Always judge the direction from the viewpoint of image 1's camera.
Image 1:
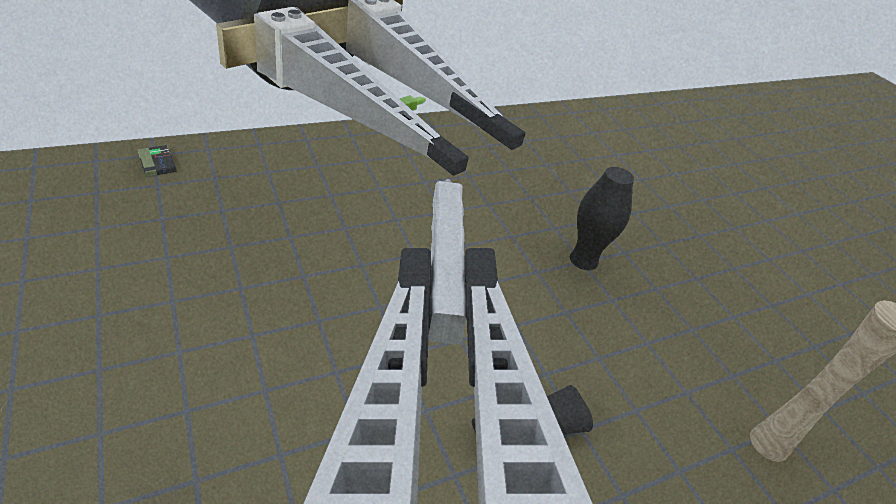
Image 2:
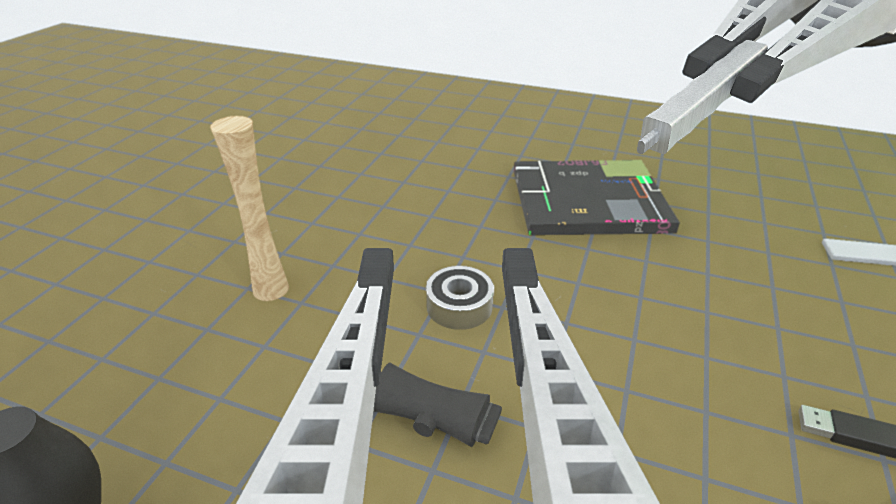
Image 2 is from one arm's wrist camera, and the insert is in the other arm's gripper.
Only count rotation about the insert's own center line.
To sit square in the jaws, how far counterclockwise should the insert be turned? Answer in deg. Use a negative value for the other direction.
8

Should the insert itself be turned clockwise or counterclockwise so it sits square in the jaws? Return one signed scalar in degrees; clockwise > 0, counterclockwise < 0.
-8
